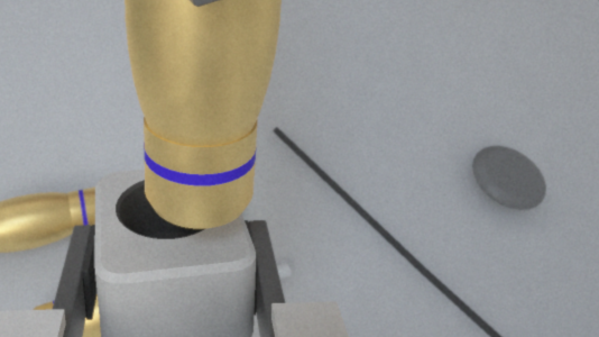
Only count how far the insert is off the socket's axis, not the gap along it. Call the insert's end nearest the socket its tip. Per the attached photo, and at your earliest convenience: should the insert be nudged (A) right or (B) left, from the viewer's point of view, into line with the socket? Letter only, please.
B
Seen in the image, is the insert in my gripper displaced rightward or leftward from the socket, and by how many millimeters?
Rightward, 8 mm
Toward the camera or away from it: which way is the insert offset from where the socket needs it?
Toward
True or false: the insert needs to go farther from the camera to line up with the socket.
True
